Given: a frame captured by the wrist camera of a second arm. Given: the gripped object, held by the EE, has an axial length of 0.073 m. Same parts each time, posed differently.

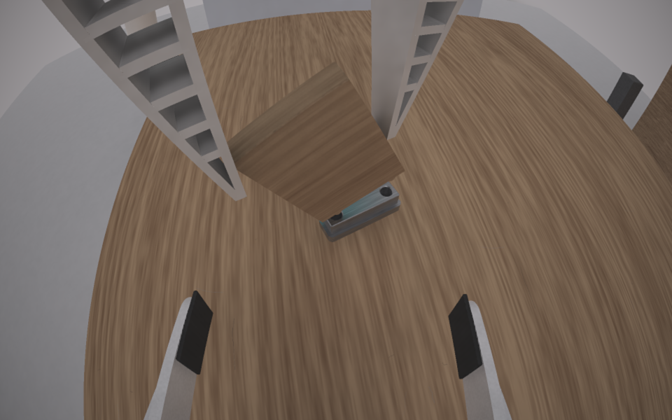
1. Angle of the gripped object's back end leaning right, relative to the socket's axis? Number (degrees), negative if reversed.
-24

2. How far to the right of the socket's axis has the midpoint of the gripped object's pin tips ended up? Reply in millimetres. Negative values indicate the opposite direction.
0
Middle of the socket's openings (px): [361, 202]
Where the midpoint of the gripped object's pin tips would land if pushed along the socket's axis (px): [362, 206]
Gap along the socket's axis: 11 mm

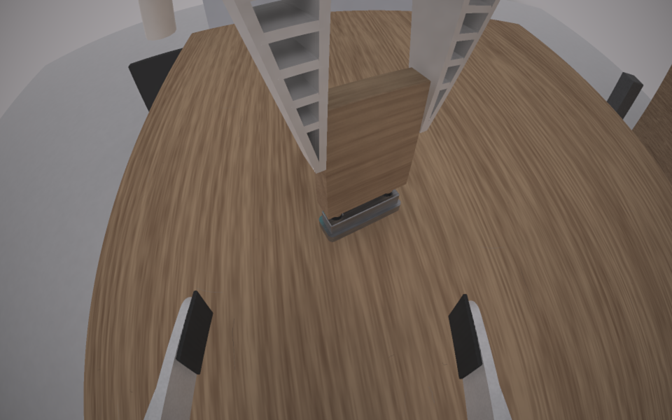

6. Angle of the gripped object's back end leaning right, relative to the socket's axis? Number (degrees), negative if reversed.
0

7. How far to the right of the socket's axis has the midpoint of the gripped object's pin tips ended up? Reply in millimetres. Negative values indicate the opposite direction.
0
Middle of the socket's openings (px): [361, 202]
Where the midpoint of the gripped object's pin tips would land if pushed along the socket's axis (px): [362, 202]
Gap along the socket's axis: 1 mm

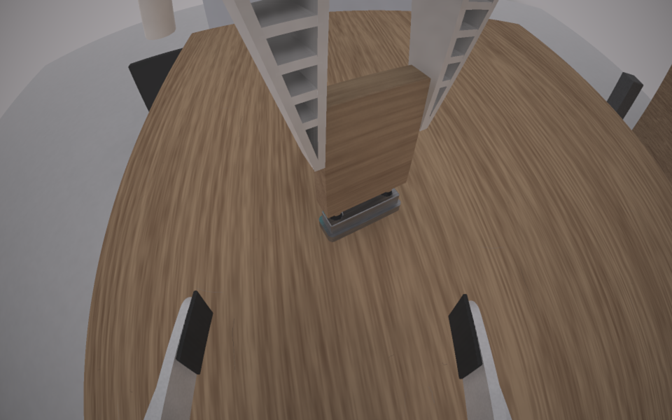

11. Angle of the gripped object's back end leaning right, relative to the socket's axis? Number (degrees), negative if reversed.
0

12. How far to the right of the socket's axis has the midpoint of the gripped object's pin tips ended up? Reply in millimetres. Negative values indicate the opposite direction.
0
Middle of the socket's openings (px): [361, 202]
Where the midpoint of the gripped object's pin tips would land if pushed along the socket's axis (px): [361, 202]
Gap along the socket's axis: 2 mm

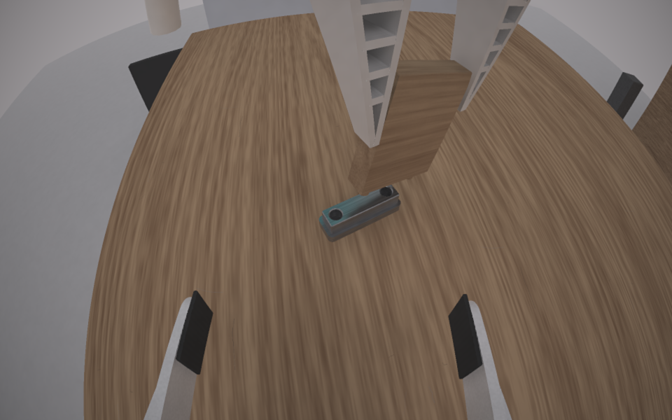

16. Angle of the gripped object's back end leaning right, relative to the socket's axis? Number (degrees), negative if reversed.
9

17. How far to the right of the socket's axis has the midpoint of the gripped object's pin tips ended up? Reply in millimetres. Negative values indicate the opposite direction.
12
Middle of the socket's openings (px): [361, 202]
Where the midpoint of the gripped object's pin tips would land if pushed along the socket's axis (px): [385, 189]
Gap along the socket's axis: 5 mm

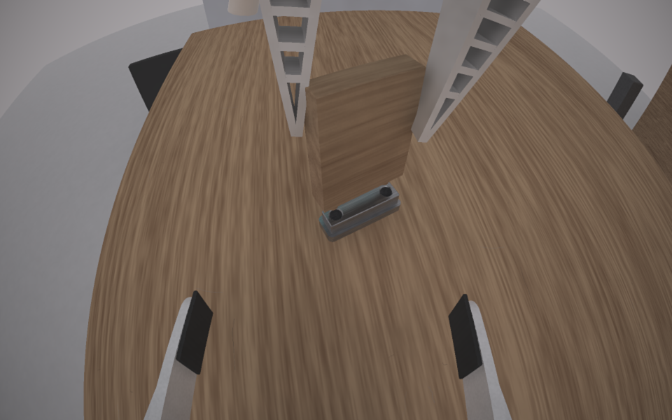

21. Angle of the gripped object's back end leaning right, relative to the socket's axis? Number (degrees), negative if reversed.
0

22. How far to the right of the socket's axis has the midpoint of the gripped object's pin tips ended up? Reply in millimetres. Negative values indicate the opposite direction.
-2
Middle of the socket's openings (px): [361, 202]
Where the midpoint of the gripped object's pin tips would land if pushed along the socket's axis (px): [358, 200]
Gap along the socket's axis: 6 mm

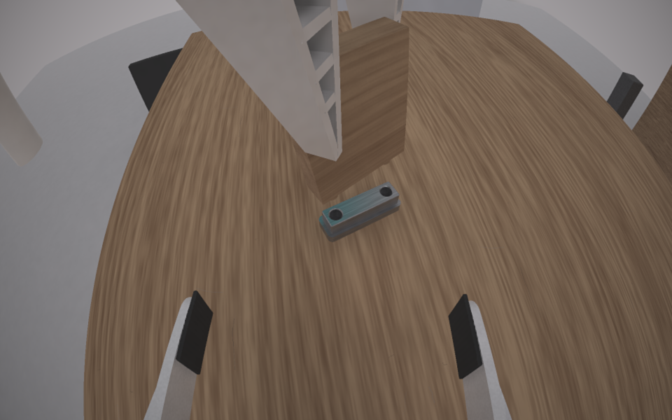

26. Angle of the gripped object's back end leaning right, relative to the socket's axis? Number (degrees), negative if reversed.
-6

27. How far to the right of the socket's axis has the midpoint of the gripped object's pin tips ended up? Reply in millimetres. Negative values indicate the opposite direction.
-3
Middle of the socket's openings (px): [361, 202]
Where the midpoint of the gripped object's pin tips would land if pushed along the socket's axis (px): [356, 204]
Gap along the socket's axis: 22 mm

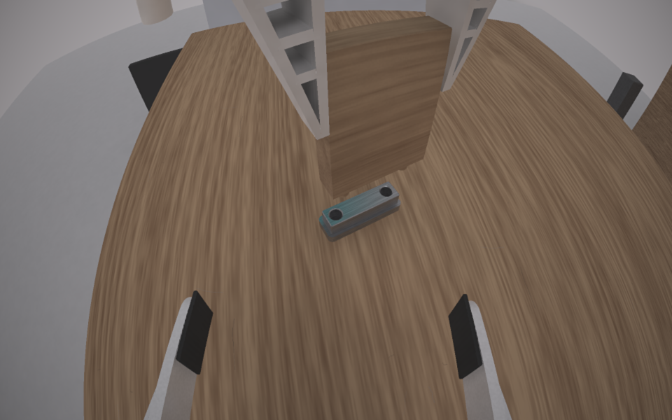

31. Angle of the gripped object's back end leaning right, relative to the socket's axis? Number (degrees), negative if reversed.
-1

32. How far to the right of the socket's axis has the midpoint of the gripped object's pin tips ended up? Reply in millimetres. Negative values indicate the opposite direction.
4
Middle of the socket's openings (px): [361, 202]
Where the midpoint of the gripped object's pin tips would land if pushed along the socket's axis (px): [368, 211]
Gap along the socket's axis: 27 mm

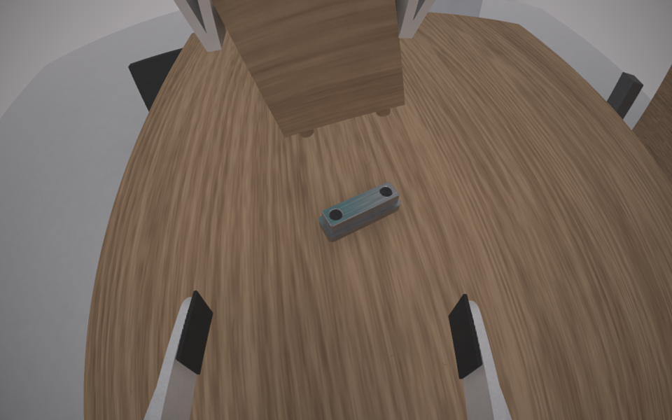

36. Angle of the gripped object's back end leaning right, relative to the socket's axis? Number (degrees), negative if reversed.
-11

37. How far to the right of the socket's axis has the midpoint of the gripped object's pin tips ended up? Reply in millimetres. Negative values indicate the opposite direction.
-10
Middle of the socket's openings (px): [361, 202]
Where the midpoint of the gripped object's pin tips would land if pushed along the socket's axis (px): [343, 201]
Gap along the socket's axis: 56 mm
